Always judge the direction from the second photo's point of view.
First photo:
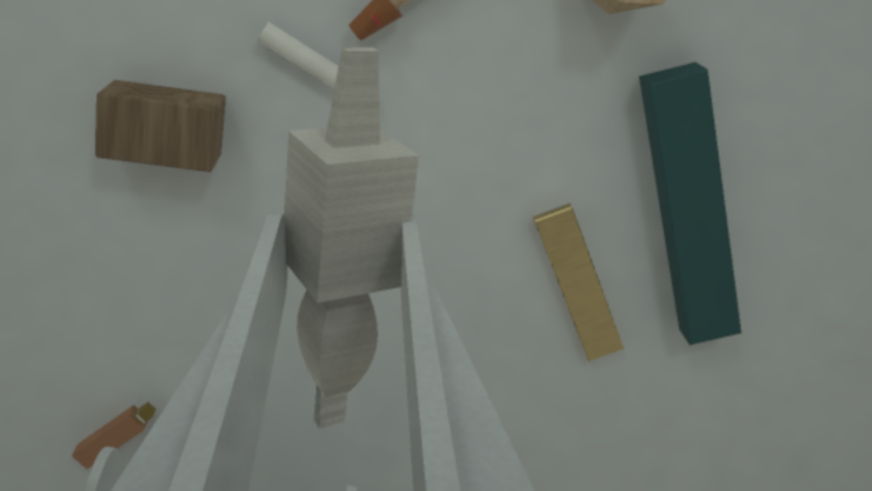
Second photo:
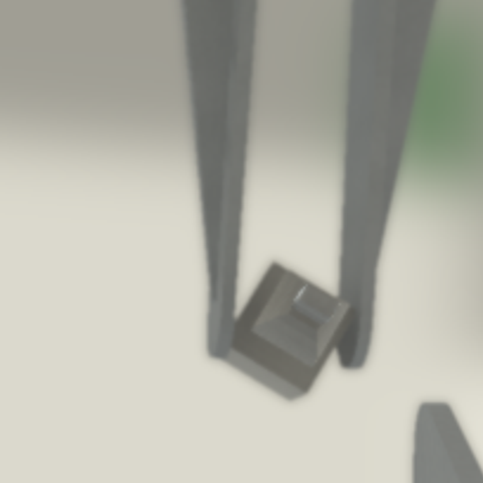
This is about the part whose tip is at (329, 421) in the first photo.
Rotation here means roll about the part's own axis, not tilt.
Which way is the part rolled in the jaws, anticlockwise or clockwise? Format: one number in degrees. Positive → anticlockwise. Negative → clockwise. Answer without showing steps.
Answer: -27
